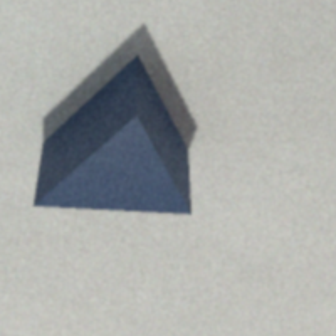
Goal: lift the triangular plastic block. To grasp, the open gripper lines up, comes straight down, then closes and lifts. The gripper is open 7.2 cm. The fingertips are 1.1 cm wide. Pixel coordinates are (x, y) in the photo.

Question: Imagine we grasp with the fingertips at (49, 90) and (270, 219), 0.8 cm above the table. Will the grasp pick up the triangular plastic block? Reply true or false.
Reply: true
